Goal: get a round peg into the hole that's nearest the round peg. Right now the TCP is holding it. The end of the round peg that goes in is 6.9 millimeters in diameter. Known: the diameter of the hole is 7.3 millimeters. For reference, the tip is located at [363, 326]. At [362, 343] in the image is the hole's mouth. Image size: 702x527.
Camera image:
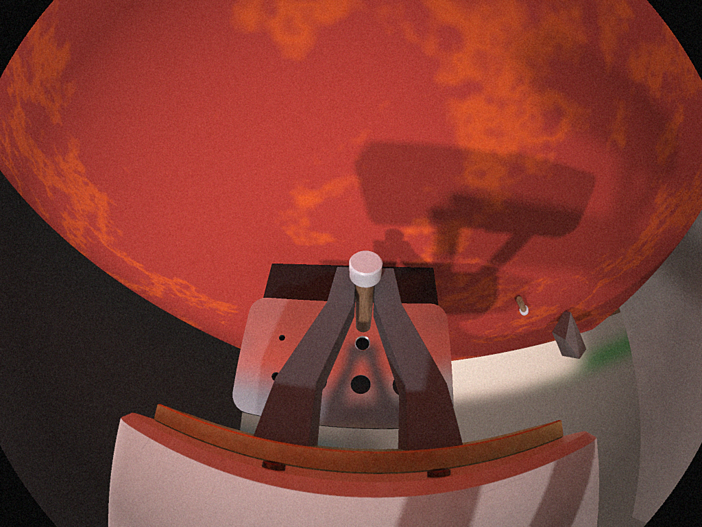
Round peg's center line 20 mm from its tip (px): [364, 302]
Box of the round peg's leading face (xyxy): [357, 321, 369, 331]
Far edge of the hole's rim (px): [362, 336]
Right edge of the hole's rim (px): [369, 343]
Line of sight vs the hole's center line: 15.4 deg
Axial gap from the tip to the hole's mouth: 21 mm
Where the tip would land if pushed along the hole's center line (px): [362, 339]
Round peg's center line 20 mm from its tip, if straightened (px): [363, 309]
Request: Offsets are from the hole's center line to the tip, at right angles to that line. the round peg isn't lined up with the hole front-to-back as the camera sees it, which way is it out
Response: back, away from the camera
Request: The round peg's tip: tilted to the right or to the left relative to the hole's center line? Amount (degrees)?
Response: 0.4 deg left
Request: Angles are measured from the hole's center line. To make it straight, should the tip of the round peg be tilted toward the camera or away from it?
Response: The tip should be tilted 8.1° away from the camera.
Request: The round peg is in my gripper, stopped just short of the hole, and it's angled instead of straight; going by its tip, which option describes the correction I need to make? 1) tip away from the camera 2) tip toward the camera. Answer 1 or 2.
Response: 1
